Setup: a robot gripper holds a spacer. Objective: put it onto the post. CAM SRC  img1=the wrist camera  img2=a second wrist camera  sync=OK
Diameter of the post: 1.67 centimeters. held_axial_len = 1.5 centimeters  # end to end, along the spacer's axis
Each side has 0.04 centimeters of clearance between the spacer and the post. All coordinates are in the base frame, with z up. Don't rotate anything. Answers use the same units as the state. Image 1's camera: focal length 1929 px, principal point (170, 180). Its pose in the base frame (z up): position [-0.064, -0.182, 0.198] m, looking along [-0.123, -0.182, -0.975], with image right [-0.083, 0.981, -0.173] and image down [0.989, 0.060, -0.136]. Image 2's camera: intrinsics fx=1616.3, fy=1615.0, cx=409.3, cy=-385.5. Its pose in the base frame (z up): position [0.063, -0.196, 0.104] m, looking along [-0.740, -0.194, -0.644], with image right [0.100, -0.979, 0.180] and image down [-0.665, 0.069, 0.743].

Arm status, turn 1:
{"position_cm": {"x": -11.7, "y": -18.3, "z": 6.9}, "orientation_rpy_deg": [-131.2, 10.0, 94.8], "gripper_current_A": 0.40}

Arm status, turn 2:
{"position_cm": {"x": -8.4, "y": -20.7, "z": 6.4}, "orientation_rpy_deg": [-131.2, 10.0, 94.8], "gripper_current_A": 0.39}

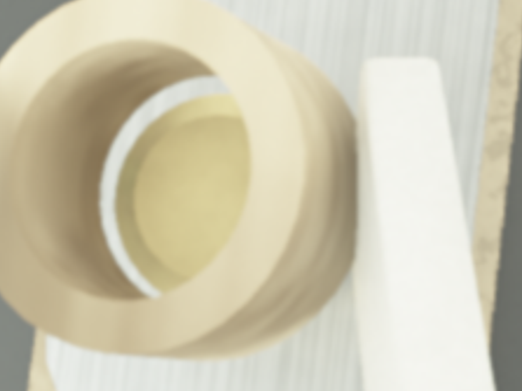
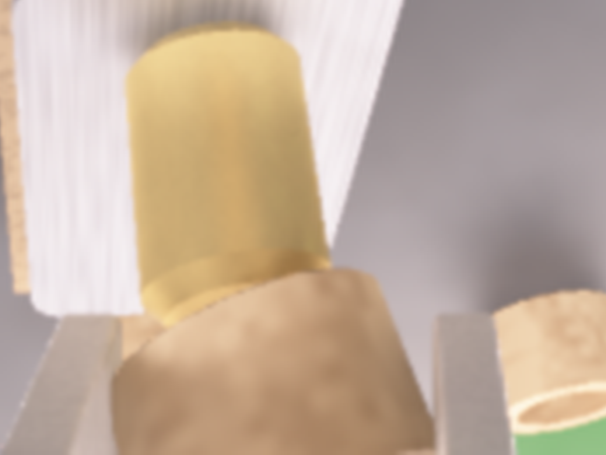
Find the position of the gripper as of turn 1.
{"x": -11.7, "y": -18.3, "z": 6.9}
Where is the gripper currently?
{"x": -8.4, "y": -20.7, "z": 6.4}
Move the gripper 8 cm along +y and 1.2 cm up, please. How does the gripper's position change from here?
{"x": 0.0, "y": 8.0, "z": 1.2}
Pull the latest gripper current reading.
0.39 A
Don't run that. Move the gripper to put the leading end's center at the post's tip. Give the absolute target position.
{"x": -8.4, "y": -20.7, "z": 6.1}
